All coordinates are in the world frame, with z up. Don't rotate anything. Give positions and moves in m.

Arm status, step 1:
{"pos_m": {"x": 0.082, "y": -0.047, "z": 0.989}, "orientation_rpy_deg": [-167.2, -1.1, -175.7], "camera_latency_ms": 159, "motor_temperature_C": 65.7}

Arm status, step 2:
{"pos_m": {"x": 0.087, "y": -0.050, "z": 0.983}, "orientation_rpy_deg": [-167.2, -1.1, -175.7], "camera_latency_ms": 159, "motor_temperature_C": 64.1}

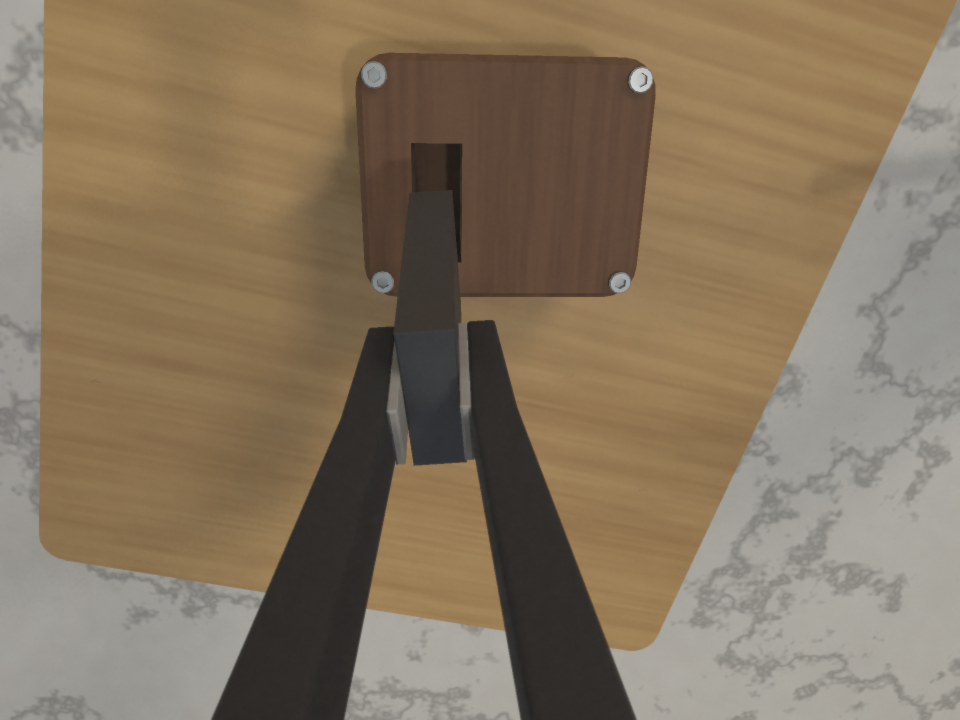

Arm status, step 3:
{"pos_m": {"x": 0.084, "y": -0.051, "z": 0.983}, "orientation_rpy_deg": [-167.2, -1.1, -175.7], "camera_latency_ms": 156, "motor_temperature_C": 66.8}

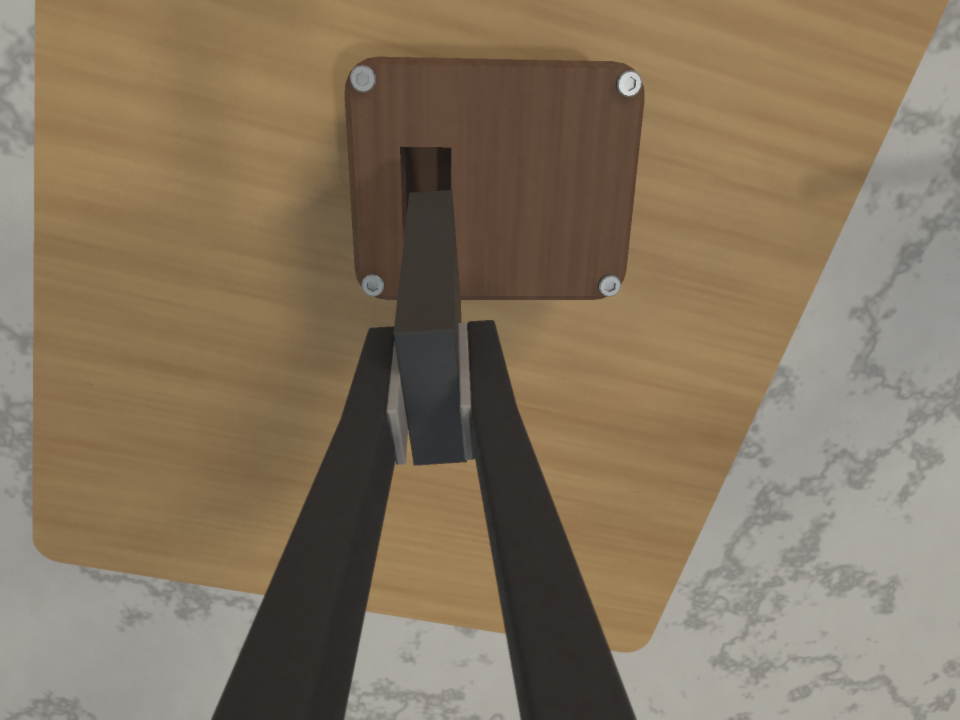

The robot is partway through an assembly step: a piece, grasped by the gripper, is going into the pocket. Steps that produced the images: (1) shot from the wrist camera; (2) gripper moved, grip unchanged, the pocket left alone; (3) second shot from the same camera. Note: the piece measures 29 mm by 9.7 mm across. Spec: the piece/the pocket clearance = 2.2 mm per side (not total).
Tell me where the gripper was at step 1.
{"x": 0.082, "y": -0.047, "z": 0.989}
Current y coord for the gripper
-0.051
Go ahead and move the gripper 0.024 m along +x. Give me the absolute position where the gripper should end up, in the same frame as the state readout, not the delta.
{"x": 0.108, "y": -0.051, "z": 0.983}
